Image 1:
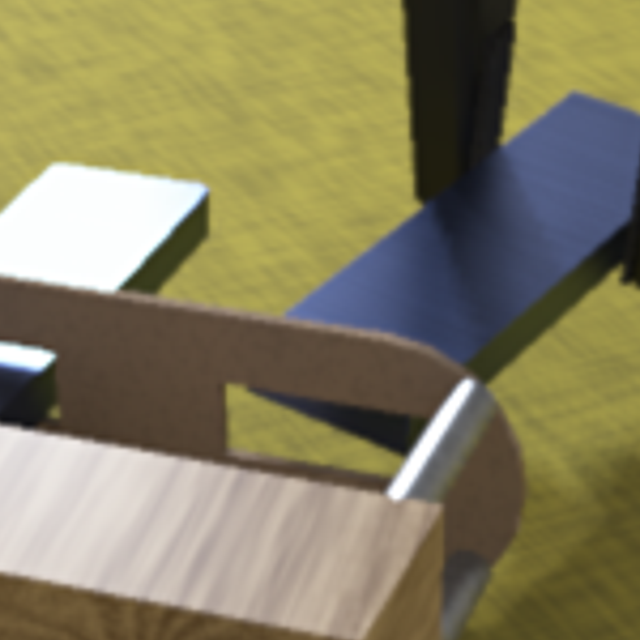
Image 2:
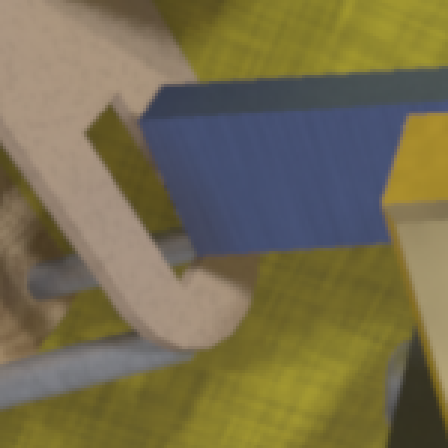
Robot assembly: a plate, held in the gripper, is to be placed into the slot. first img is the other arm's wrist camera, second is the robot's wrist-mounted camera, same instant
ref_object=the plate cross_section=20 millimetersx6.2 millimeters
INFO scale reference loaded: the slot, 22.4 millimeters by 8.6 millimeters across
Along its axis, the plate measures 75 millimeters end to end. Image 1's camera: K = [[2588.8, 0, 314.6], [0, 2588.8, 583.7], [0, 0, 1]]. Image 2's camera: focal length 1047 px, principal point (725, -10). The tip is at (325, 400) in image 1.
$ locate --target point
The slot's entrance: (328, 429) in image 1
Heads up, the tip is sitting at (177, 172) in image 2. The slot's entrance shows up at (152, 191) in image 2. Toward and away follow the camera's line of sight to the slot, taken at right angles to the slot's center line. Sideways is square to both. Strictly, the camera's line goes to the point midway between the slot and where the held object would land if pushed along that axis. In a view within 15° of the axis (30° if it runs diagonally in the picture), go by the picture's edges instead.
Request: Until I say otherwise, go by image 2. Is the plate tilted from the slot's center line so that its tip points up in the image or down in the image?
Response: up
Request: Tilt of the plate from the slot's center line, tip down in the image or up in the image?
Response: up
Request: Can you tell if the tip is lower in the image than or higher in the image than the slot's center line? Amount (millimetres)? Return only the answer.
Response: higher, 1 mm
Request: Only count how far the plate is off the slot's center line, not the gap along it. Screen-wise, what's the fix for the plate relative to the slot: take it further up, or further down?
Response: Take it further down on the screen.
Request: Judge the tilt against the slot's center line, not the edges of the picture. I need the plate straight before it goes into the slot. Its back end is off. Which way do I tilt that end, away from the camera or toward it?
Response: Toward the camera.
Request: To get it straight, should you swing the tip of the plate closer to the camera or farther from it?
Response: farther
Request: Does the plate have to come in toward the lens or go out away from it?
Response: out
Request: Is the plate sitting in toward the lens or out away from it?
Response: in
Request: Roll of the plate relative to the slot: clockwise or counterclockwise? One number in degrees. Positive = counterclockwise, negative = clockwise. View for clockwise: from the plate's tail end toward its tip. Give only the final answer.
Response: +7
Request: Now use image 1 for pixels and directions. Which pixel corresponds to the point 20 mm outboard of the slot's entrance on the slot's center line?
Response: (390, 342)
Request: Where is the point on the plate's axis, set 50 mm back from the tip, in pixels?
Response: (549, 213)
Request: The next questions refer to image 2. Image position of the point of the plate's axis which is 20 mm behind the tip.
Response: (358, 160)
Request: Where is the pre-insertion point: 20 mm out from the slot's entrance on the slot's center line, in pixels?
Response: (319, 147)
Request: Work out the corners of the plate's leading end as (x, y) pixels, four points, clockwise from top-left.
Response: (159, 84), (214, 217), (195, 256), (135, 121)
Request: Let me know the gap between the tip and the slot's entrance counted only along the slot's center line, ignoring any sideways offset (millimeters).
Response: 4 mm
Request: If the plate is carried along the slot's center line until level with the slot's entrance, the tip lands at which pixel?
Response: (141, 182)
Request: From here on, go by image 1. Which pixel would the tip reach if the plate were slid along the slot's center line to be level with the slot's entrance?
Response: (310, 420)
